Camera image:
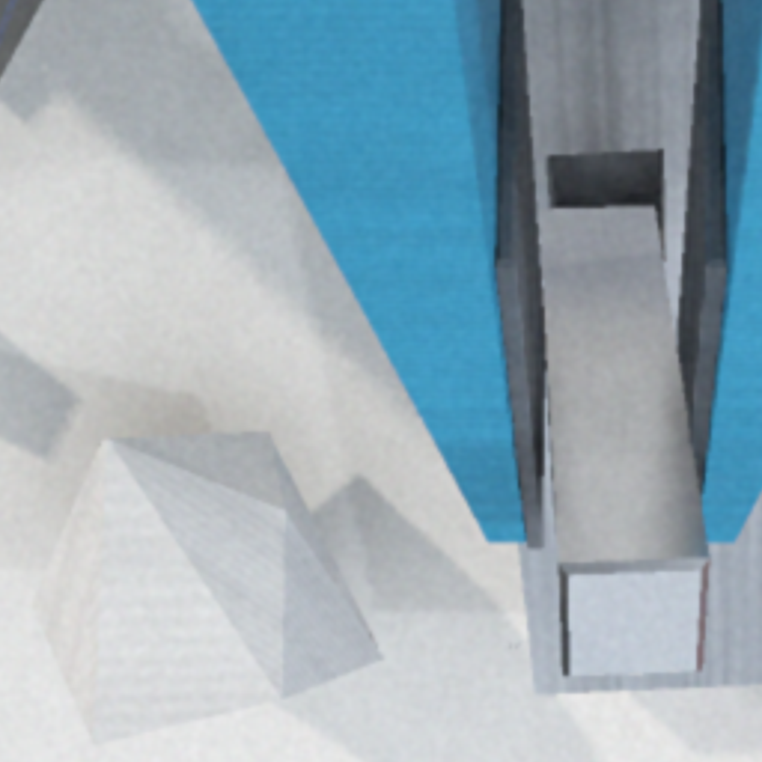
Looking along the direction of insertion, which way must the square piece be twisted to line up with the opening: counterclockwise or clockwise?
counterclockwise
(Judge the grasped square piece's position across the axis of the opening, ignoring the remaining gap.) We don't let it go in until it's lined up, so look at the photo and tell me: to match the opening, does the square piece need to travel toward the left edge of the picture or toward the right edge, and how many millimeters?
Toward the right edge, 1.0 mm
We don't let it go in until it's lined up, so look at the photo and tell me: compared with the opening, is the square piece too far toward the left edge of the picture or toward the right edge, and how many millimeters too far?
Toward the left edge, 1.0 mm
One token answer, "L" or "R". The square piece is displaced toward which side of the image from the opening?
L
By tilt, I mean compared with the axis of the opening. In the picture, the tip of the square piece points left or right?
left
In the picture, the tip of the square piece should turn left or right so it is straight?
right
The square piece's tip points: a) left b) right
a
